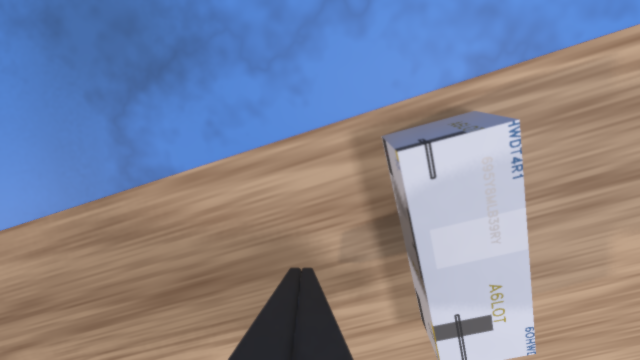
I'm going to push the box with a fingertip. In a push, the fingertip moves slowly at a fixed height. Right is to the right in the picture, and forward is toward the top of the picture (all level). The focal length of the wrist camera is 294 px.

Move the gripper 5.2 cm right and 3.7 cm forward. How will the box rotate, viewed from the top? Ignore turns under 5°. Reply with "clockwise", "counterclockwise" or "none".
clockwise
